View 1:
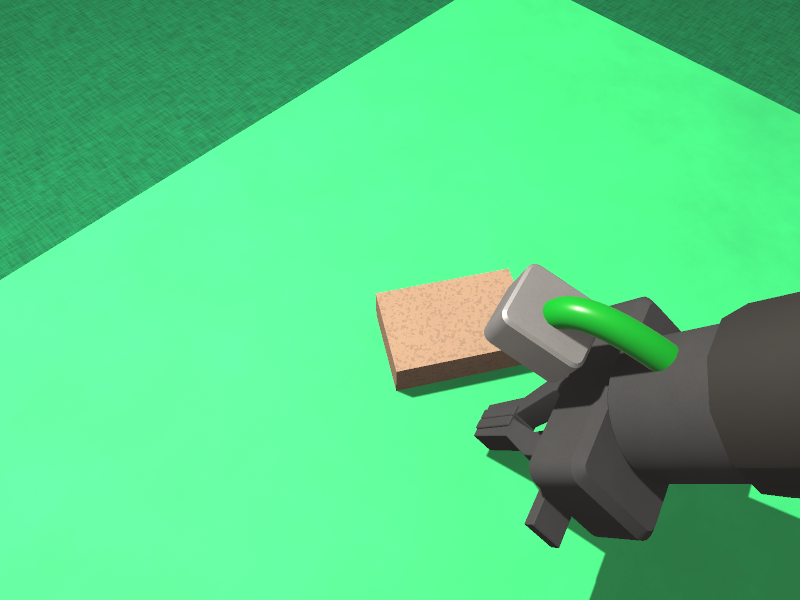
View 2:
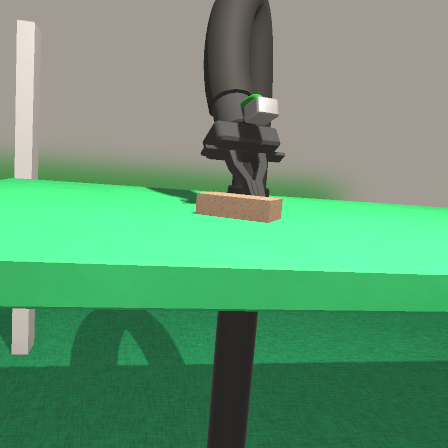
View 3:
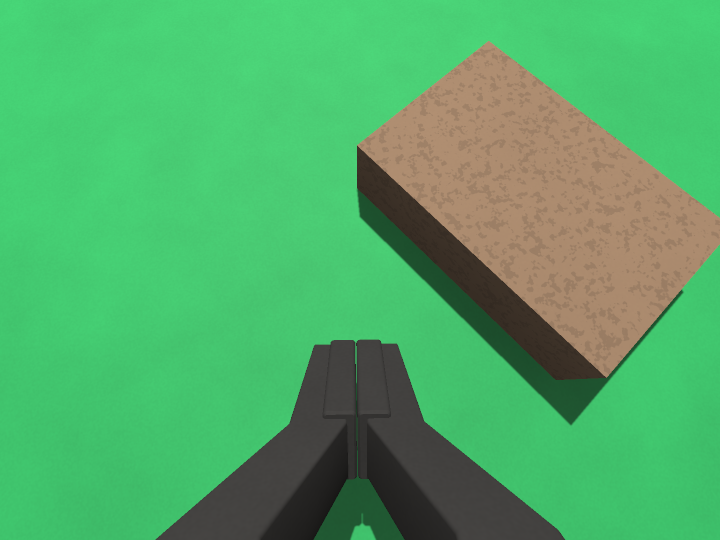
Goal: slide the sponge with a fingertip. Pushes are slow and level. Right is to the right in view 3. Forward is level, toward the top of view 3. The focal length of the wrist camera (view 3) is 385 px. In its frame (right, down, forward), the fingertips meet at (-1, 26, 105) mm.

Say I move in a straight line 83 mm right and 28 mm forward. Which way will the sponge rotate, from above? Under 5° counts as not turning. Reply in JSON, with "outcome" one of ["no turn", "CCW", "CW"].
{"outcome": "CCW"}

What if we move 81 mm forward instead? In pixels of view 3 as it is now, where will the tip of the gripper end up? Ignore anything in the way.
(356, 117)
